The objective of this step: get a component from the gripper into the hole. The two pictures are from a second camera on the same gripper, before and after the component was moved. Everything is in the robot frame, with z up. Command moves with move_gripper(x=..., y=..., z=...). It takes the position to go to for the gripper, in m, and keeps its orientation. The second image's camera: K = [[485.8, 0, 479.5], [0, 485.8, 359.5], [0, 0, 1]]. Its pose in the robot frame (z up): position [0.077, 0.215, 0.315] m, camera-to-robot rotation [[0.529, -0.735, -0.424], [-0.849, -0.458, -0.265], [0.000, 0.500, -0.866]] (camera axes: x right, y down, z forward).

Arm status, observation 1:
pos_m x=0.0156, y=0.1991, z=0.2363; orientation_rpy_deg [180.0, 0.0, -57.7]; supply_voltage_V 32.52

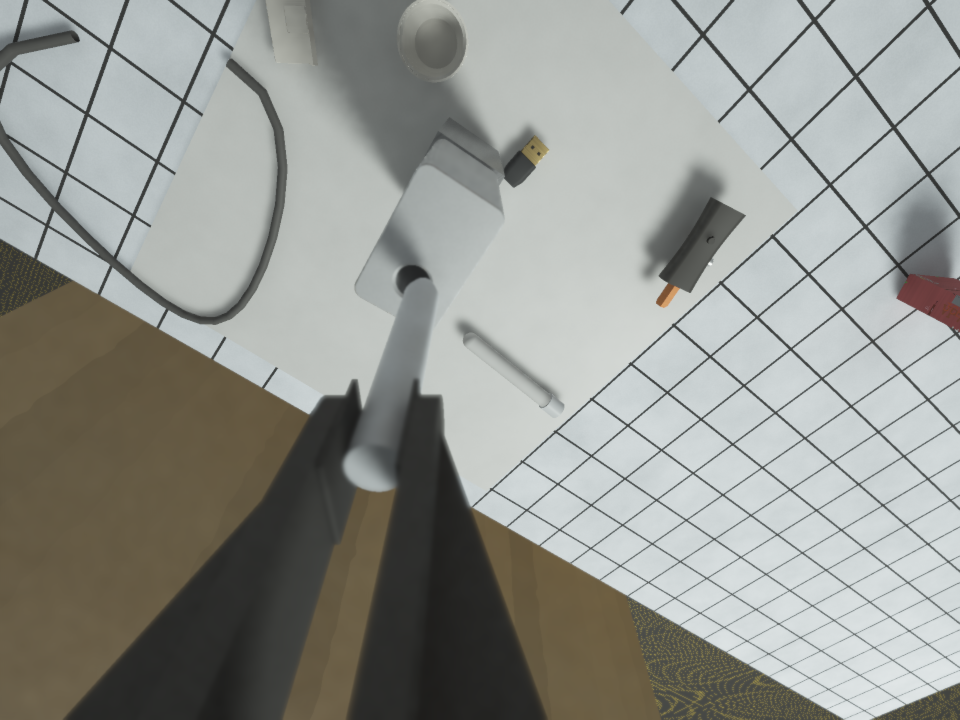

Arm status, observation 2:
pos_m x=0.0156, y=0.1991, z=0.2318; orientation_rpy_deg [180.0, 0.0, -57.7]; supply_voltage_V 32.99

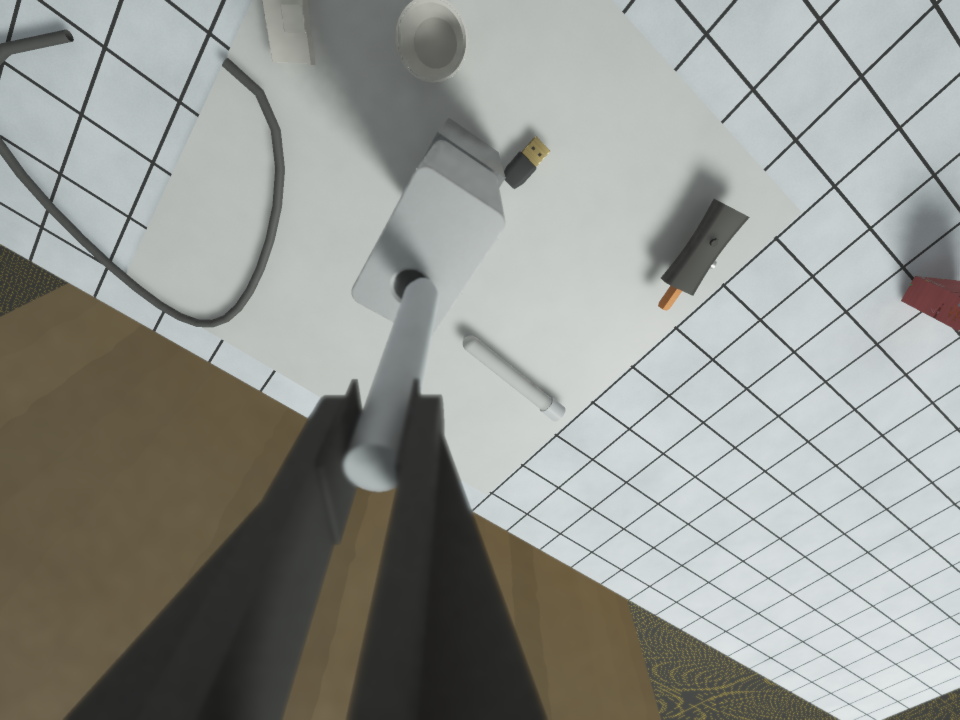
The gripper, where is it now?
x=0.0156, y=0.1991, z=0.2318

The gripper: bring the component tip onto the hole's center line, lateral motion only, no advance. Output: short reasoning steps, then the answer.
Now at x=0.0156, y=0.1991, z=0.2318
Move by x=-0.0024, y=0.0037, z=0.0000
x: 0.0156 - 0.0024 = 0.0132
y: 0.1991 + 0.0037 = 0.2028
z: 0.2318 + 0.0000 = 0.2318
Answer: move_gripper(x=0.0132, y=0.2028, z=0.2318)

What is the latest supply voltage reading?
32.99 V

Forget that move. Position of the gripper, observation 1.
x=0.0156, y=0.1991, z=0.2363
